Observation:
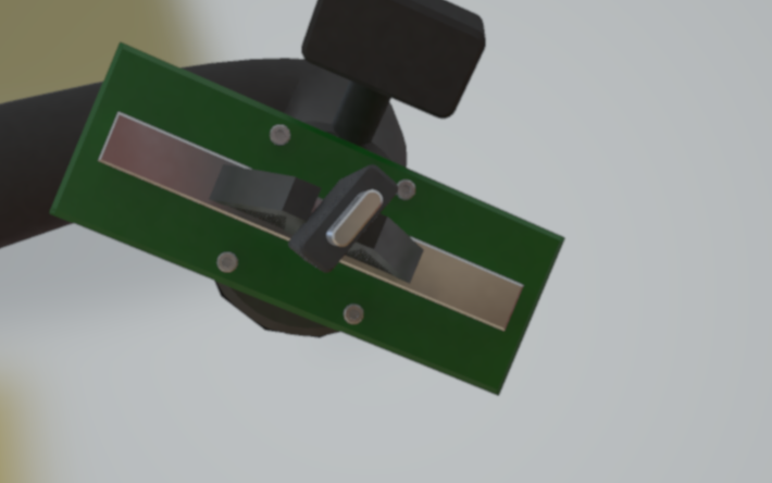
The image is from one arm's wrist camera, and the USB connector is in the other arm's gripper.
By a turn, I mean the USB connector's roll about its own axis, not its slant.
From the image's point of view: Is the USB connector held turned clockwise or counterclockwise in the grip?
Clockwise

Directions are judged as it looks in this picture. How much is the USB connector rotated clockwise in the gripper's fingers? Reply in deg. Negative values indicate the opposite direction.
18

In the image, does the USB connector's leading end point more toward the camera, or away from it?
Toward
